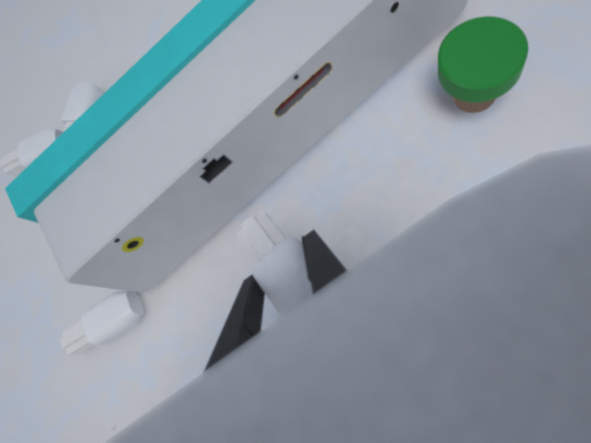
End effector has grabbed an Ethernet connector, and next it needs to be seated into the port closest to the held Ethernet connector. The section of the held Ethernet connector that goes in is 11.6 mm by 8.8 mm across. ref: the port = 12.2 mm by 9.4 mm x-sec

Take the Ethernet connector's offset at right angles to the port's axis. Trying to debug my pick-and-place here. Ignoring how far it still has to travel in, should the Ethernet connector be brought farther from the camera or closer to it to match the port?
Farther
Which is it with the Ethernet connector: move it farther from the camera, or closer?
Move it farther from the camera, 7.5 mm.
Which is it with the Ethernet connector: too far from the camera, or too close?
Too close to the camera, 7.5 mm.
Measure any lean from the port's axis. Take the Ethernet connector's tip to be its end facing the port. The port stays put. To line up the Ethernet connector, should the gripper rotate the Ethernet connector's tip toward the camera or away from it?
Rotate the tip 7° toward the camera.
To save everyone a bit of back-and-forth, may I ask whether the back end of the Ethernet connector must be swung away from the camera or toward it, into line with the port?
Away
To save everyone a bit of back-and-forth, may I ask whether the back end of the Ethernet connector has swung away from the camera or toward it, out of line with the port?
Toward
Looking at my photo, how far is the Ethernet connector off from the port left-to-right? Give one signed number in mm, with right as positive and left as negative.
-1.3 mm
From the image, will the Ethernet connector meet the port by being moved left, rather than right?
No
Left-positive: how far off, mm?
1.3 mm
